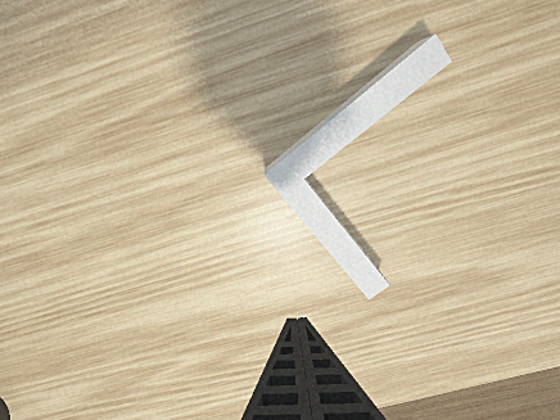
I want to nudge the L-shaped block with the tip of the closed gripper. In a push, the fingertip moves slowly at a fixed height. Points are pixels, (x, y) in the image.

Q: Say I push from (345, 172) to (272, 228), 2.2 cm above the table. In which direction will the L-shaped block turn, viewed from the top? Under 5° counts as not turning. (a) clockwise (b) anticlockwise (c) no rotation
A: c
